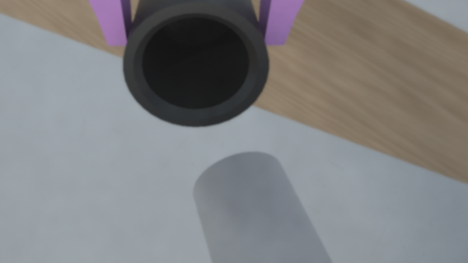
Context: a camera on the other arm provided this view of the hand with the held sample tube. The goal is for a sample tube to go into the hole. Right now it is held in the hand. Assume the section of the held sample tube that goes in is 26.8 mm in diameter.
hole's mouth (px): (195, 70)
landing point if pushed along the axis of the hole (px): (235, 171)
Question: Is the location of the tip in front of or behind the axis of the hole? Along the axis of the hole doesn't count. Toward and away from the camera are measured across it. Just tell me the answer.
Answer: behind
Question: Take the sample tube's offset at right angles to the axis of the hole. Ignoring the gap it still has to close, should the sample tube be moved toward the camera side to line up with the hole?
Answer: Yes
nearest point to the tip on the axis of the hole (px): (195, 78)
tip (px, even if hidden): (237, 181)
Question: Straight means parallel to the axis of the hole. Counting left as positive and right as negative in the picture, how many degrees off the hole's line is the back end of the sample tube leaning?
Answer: -13°
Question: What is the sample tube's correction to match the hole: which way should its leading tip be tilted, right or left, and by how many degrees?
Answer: Right, 13 degrees
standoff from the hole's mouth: 4 mm
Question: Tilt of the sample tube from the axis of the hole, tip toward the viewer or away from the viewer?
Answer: toward
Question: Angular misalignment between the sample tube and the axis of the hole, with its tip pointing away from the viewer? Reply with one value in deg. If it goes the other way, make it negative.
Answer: -8
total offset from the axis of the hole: 37 mm
